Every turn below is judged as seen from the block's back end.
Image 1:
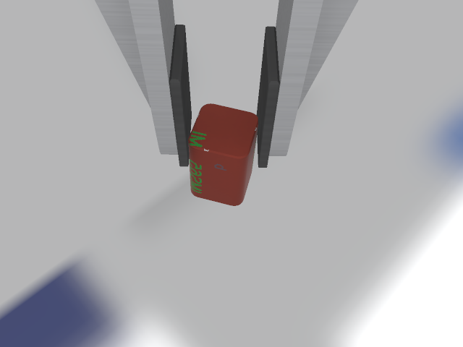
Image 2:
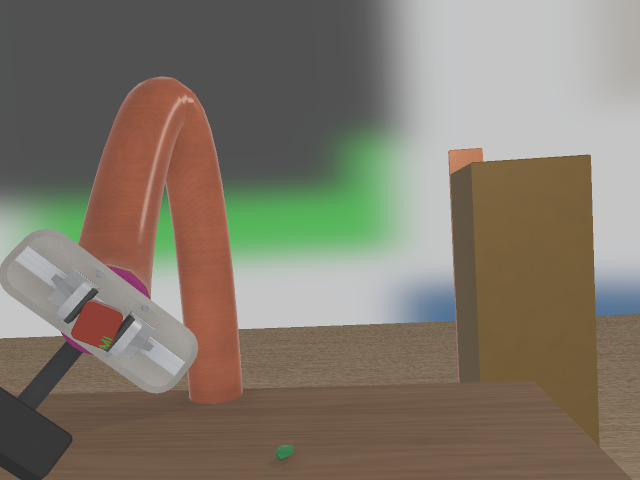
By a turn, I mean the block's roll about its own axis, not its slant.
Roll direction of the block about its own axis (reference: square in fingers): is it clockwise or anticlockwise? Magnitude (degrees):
clockwise, 15°
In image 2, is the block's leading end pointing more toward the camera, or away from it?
toward
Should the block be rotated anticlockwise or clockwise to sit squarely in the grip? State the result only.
anticlockwise
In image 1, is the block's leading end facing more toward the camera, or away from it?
away
